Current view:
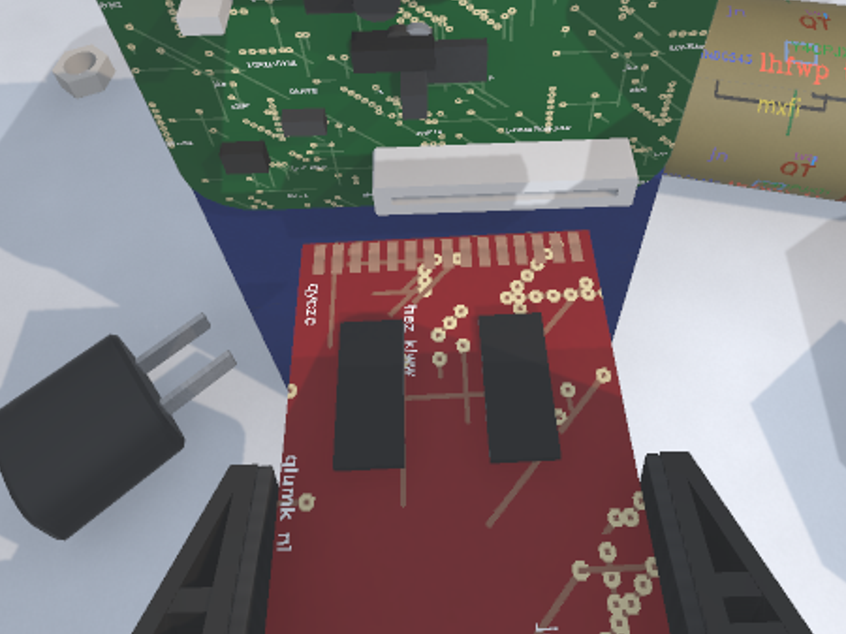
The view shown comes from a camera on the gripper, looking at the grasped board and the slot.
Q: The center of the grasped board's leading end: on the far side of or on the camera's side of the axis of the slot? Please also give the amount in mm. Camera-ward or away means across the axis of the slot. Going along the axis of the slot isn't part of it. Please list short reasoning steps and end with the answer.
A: Leading end at x=445, y=239, slot at x=504, y=197
Gap along the axis ≈ 16.1 mm
Pushed straight in, it lands at x=442, y=127
Its miss has a component of 72.9 px towards the camera
Scale that way ≈ 4.45 px/mm
Offset = 72.9 / 4.45 = 16.4 mm
So: Camera's side, 16.4 mm
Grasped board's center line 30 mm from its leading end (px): x=461, y=550
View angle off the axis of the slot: 56°
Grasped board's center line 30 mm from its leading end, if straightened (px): x=455, y=550
